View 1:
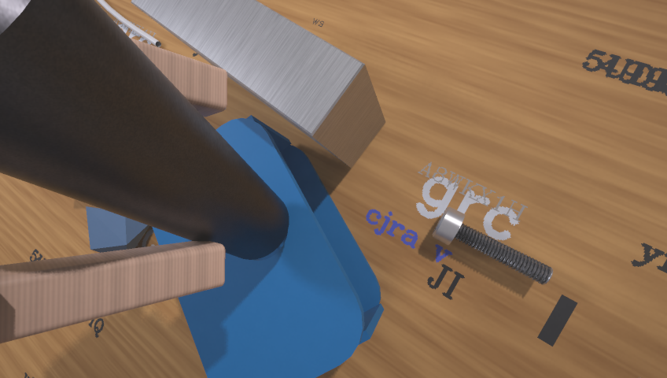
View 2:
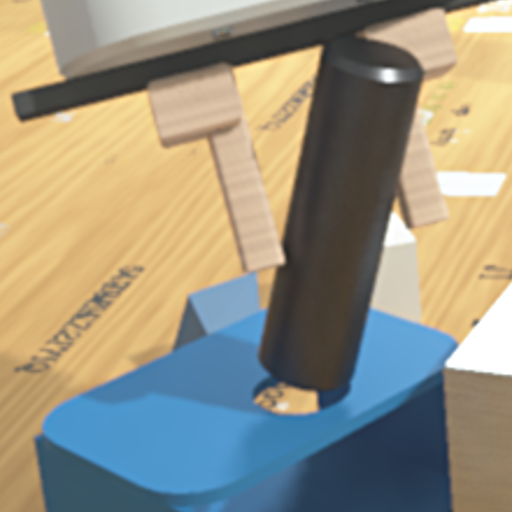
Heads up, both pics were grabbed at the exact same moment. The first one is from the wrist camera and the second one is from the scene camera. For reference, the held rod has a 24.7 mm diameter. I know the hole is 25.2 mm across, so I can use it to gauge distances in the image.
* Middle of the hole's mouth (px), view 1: (258, 226)
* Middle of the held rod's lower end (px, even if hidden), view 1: (257, 225)
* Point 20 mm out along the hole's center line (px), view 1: (225, 226)
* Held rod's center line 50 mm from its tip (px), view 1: (160, 160)
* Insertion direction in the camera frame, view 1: [0.29, 0.13, 0.95]
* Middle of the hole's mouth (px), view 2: (301, 390)
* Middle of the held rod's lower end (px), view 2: (304, 370)
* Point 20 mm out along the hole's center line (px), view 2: (294, 317)
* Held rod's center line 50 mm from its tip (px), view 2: (344, 189)
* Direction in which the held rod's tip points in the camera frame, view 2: [-0.19, 0.90, 0.38]
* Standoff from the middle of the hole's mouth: 7 mm
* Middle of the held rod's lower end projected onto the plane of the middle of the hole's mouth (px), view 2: (307, 396)
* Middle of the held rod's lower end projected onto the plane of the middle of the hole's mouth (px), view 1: (267, 225)
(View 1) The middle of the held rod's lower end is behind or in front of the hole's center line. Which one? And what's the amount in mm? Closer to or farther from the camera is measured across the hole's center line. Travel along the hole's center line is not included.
In front, 4 mm
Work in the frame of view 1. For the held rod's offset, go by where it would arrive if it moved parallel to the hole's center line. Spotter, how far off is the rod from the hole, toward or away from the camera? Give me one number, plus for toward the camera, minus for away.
+4 mm
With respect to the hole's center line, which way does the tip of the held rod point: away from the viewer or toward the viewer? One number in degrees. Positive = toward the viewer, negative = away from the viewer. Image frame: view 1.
-7.6
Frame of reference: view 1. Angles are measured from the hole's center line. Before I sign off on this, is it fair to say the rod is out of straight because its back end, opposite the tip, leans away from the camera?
No
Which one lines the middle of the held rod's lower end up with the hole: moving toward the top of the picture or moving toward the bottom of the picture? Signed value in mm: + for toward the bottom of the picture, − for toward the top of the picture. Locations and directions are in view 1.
1
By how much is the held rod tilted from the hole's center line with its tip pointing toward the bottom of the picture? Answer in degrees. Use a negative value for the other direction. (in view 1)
14.7
